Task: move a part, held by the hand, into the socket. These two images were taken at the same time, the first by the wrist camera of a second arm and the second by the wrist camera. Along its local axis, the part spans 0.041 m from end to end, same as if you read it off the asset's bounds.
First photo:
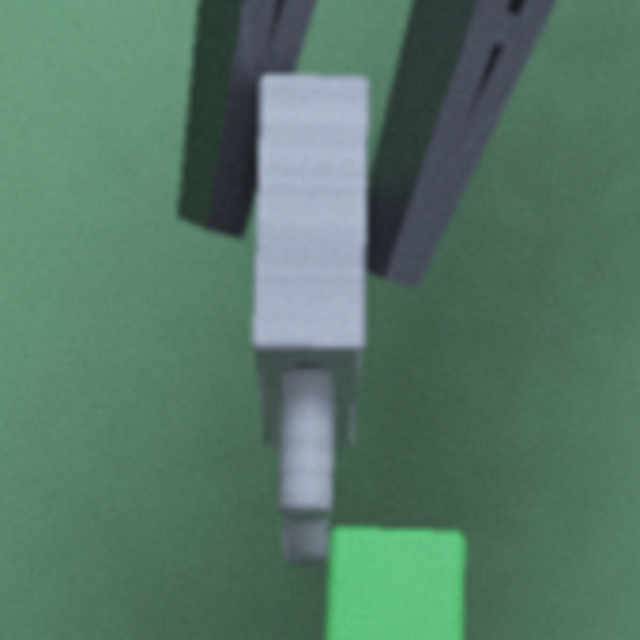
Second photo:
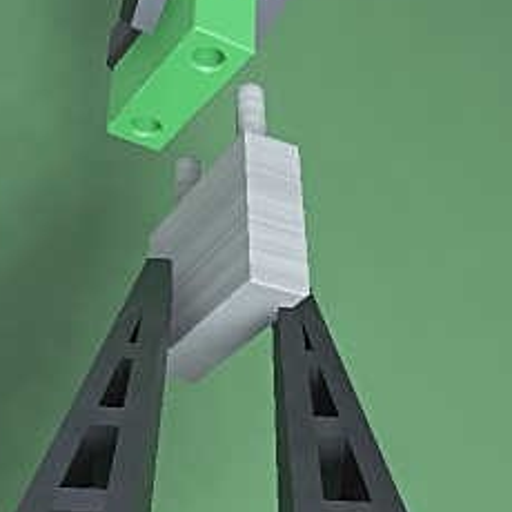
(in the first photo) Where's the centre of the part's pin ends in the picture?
[305, 542]

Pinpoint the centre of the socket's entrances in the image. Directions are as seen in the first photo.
[396, 575]

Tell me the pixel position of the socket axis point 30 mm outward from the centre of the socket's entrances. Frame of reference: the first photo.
[406, 291]

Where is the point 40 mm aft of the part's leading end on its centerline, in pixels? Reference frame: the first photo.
[314, 164]

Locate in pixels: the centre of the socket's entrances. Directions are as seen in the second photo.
[175, 95]

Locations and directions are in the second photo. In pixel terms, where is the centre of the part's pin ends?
[217, 127]

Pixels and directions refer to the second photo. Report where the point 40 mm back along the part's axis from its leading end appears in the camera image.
[220, 332]

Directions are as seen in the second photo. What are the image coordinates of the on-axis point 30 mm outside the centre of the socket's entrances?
[163, 244]

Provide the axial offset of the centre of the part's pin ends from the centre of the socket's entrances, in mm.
3.1 mm

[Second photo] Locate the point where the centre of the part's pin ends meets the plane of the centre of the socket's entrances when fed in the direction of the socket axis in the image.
[218, 113]

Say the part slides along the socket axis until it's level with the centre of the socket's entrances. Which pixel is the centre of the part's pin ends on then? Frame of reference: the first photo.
[303, 573]

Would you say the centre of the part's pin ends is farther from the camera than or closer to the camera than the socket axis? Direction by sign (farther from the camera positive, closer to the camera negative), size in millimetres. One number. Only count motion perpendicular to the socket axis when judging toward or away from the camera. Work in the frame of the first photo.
0.7

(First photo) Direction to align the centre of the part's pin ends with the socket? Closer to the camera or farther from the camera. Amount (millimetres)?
Closer, 0.7 mm

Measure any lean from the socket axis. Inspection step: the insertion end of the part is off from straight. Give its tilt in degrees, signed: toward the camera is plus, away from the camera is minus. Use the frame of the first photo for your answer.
-3°

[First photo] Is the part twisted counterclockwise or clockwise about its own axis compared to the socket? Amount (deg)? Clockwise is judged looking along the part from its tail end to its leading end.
Counterclockwise, 3°

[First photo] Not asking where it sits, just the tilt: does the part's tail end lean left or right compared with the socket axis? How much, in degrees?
Left, 1°

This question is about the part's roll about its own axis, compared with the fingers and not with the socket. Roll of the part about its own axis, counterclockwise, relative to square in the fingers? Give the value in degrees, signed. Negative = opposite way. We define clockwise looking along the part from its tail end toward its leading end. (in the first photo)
-28

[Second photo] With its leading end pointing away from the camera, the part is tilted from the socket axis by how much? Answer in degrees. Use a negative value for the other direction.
2

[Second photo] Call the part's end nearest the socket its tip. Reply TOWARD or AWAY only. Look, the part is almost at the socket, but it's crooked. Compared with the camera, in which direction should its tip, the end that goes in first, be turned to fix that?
TOWARD
